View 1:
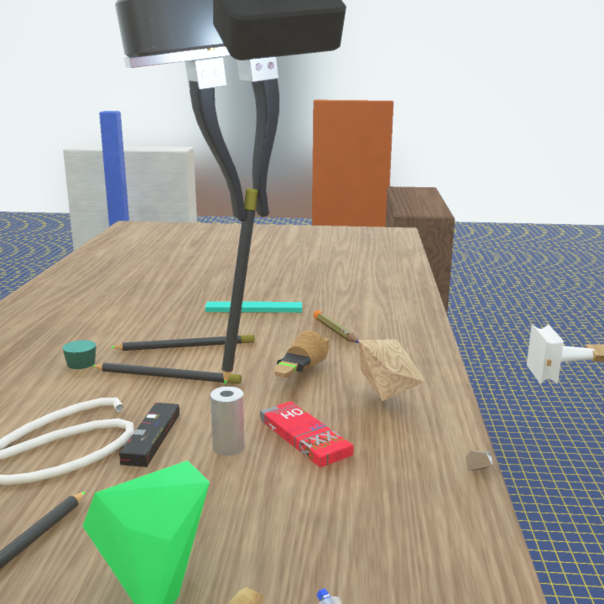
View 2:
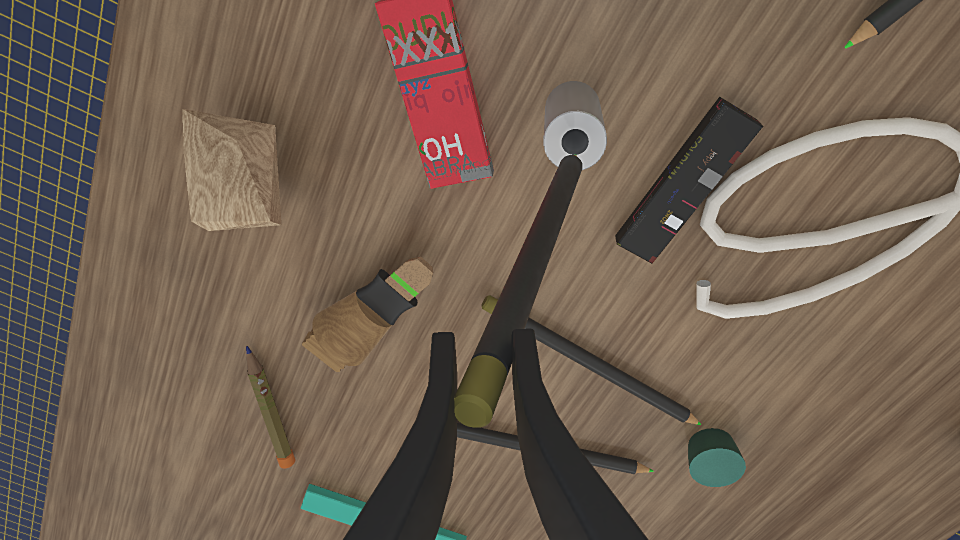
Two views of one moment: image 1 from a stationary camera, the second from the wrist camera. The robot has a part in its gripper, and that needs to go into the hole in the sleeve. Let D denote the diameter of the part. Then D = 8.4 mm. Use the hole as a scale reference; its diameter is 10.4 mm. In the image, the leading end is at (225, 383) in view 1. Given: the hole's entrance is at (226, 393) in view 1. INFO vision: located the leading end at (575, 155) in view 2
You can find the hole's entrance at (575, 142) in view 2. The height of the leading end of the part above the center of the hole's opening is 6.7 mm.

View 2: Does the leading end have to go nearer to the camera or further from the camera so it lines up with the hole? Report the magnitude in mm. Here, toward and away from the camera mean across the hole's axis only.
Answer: Nearer, 2.9 mm

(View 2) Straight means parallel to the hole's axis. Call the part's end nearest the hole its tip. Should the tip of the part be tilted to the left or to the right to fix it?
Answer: The tip should be tilted to the left.

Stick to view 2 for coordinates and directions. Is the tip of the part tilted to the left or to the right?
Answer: The tip is tilted to the right.

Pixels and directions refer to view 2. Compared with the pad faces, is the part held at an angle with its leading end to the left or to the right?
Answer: Right
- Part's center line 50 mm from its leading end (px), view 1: (234, 319)
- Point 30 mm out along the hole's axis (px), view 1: (225, 356)
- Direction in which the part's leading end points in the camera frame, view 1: [-0.16, 0.95, 0.27]
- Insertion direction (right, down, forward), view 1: [-0.01, 0.94, 0.33]
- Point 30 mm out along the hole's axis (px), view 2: (577, 171)
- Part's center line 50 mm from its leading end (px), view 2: (552, 210)
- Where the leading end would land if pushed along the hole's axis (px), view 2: (575, 149)
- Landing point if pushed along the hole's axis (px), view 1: (225, 391)

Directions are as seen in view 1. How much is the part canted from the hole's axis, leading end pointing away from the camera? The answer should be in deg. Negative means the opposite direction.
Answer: -3
